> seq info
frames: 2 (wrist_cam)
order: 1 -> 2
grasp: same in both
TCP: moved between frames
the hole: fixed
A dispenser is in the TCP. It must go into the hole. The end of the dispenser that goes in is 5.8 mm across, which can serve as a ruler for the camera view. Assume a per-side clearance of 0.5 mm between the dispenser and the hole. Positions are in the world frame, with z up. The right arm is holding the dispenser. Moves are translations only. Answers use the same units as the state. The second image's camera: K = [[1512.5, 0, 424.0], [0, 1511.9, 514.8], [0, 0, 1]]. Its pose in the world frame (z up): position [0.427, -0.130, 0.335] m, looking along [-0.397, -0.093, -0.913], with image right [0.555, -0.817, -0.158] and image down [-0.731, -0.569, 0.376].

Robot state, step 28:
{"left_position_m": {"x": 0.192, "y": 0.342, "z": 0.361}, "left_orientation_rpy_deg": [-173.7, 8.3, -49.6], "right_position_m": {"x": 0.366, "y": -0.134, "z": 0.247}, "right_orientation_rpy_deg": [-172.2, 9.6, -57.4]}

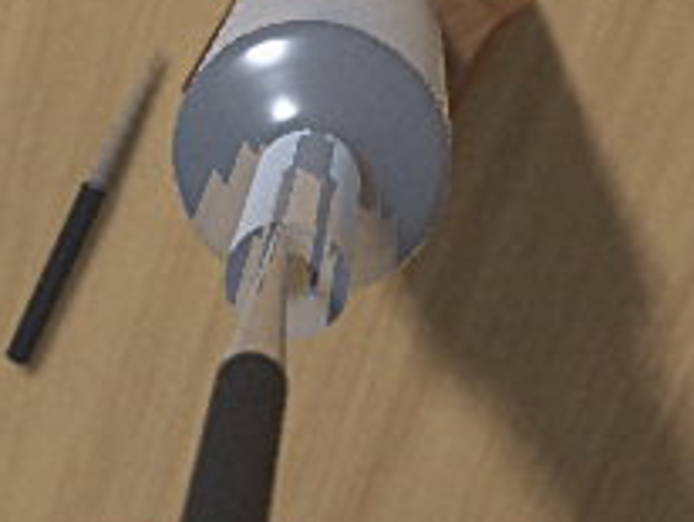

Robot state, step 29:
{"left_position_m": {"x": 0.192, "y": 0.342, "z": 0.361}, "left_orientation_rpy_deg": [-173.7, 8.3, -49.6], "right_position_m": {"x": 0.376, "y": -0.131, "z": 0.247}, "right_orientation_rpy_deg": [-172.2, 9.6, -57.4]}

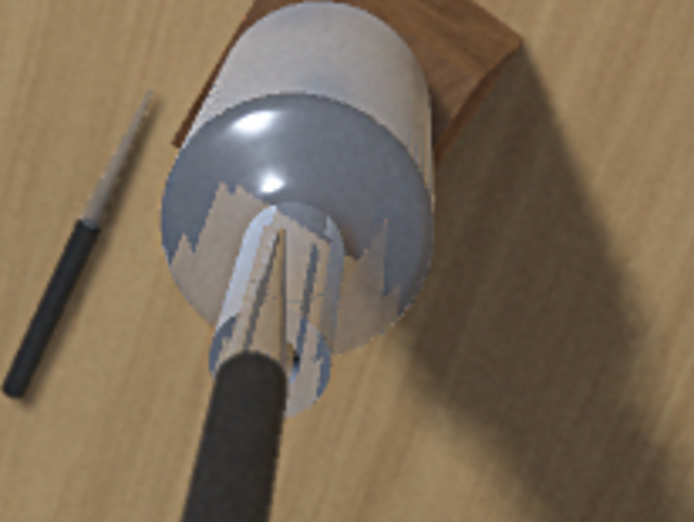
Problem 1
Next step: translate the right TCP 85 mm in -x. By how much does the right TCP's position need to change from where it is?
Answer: {"x": -0.085, "y": 0.000, "z": 0.000}
